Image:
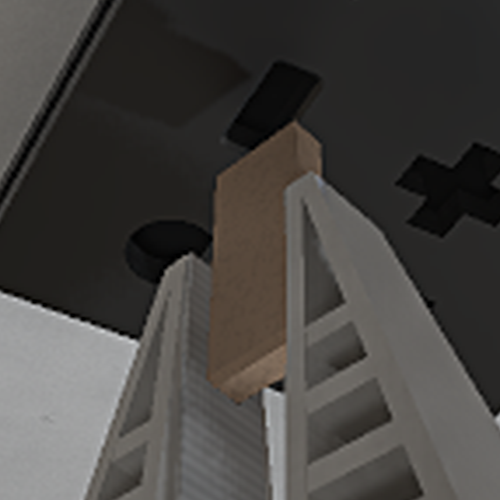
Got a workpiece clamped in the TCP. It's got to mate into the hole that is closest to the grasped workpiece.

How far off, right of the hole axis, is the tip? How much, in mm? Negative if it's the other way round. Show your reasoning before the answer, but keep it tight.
Tip at (267, 157), hole at (270, 112)
Gap along the axis ≈ 8.9 mm
Pushed straight in, it lands at (265, 116)
Its miss has a component of 5.9 px left
Scale that way ≈ 6.86 px/mm
Offset = 5.9 / 6.86 = 0.9 mm
Answer: -0.9
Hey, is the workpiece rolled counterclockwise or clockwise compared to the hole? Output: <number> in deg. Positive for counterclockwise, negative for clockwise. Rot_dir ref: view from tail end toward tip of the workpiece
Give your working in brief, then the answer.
Across its tip, its midline runs from (230, 183) to (305, 130)
Matched to the hole, that would run from (243, 191) to (291, 121)
So it's rolled about 19° clockwise
Answer: -19
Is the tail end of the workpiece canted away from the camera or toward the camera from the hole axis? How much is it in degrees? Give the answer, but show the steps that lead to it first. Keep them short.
If it were straight, the workpiece would be seen about 41° from end-on
It's seen about 38° from end-on
Its tail end leans 41 - 38 = 3° toward the camera, so its tip points away from the camera
Answer: Toward, 3 degrees
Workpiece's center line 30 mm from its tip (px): (270, 322)
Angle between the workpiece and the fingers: 4 degrees
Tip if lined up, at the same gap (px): (273, 152)
